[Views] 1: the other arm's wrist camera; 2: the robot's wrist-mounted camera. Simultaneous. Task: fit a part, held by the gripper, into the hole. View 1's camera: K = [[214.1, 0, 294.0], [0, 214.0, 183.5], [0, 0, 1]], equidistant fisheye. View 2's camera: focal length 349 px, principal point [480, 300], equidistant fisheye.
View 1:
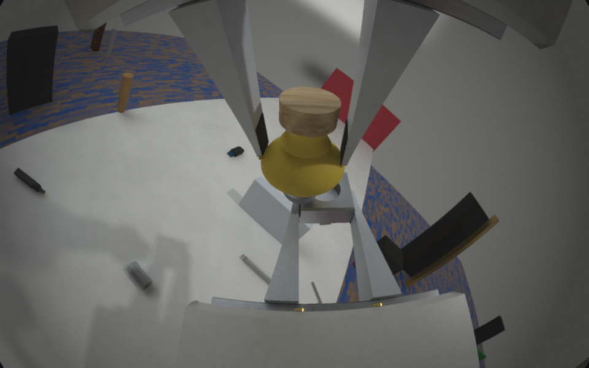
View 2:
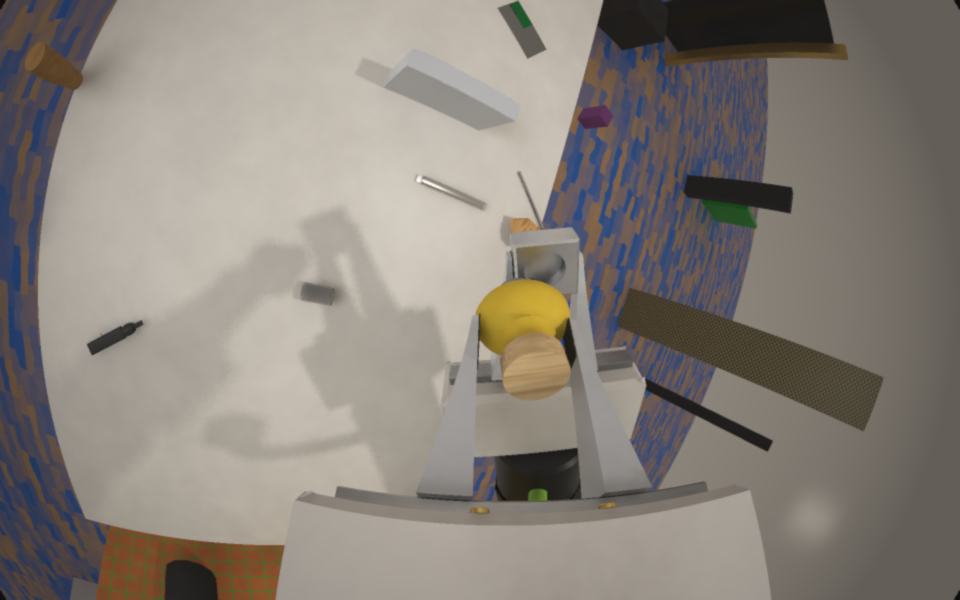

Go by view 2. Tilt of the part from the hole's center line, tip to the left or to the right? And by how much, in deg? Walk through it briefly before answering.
Tip at [515, 293]
50 mm back along its center line: [533, 363]
If it were straight, that would be at [528, 365]
The difference has a component of 5.1 px to the right
At about 2.68 px/mm, that's 5.1 / 2.68 = 1.9 mm
Its rear end leans asin(1.9 / 50) = 2° that way, so its tip points to the left
So: 2 degrees left
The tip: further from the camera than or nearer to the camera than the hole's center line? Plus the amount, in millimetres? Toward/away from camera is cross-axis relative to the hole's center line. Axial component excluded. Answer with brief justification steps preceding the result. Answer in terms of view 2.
View 2: tip at [515, 293], hole at [545, 270]
View 1: tip at [299, 191], hole at [324, 187]
Let g be the gap along the axis, d the offset away from view 2's camera, and s the offset to the right in view 2
s ≈ -17.1 mm
In view 2 it looks 5.8 mm out along the axis: 0.51 g + 0.86 d + 0.08 s = 5.8
In view 1 it looks -4.9 mm out along the axis: 0.65 g - 0.69 d + 0.33 s = -4.9
Solving: g = 6.1 mm, d = 4.7 mm
So: 4.7 mm further
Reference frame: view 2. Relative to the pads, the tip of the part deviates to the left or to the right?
Left
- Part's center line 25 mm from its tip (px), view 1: [303, 159]
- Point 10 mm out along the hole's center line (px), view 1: [326, 177]
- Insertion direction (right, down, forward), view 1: [-0.02, 0.65, 0.76]
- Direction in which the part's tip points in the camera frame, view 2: [-0.05, -0.53, 0.85]
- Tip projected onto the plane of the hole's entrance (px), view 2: [514, 287]
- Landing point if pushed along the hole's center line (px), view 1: [299, 198]
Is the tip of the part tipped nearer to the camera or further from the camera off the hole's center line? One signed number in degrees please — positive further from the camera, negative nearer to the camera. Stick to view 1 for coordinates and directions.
-1
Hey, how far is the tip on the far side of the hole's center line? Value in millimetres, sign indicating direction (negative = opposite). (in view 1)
-10.6
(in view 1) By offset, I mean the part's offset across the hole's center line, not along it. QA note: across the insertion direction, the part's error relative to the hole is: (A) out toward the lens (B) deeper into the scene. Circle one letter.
A
